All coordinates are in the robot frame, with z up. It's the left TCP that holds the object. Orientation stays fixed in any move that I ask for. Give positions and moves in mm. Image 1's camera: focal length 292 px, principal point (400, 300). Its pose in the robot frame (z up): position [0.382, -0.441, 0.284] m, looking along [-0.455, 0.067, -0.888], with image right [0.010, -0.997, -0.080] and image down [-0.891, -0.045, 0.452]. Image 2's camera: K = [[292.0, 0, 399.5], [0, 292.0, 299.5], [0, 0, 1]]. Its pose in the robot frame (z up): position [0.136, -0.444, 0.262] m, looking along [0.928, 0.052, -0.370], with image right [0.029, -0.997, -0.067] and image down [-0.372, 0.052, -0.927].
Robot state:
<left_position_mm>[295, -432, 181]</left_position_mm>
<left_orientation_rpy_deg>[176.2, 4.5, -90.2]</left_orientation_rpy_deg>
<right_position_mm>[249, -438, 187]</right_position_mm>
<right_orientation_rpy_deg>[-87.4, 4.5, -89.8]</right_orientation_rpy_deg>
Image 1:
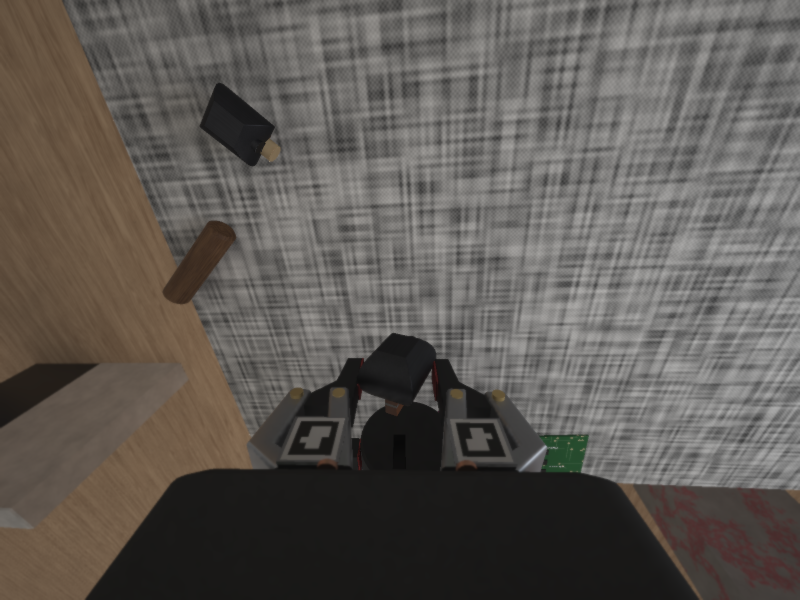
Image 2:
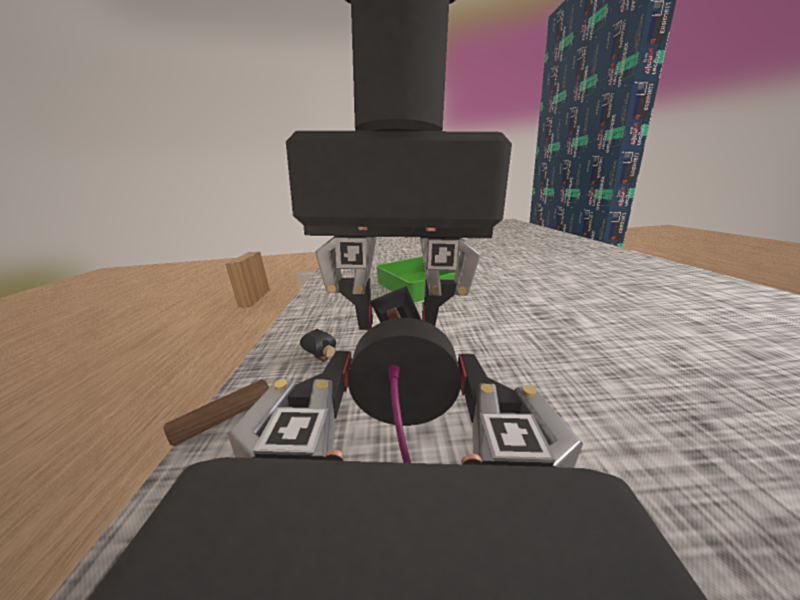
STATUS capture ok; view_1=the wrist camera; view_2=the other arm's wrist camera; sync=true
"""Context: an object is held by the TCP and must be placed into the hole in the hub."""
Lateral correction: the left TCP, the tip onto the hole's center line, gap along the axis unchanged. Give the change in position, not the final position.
[0, -1, 5]
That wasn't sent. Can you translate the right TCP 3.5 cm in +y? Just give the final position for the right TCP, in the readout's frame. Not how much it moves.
[249, -403, 187]
